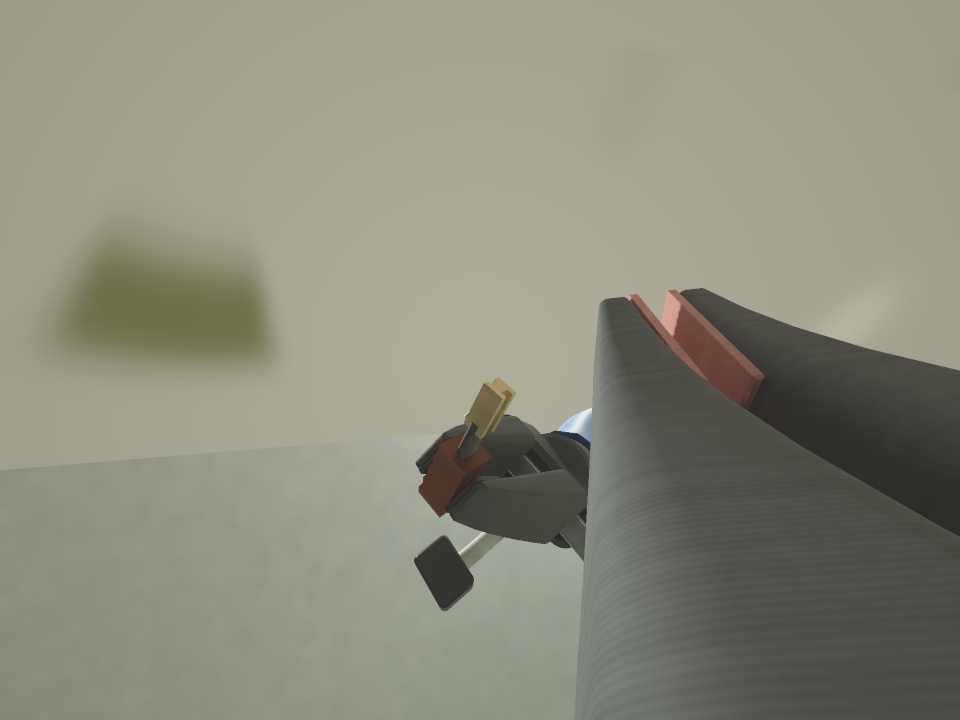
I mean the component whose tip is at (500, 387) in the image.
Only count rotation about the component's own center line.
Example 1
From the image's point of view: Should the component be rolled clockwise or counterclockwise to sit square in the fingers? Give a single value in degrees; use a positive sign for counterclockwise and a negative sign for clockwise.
-6.4
